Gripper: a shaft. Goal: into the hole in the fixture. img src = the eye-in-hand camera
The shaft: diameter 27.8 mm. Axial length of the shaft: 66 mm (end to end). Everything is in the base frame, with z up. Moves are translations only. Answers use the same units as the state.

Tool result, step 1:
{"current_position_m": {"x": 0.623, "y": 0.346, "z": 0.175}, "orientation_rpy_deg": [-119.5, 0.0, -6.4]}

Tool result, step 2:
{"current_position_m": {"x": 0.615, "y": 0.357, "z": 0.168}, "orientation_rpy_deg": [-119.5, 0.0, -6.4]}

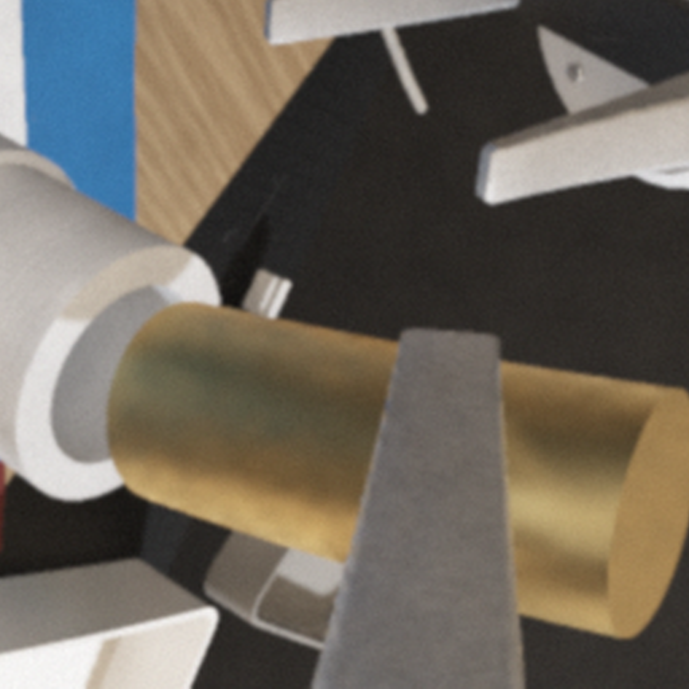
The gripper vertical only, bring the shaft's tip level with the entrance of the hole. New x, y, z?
{"x": 0.615, "y": 0.357, "z": 0.158}

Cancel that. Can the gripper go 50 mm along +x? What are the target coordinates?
{"x": 0.665, "y": 0.357, "z": 0.168}

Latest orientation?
[-119.5, 0.0, -6.4]
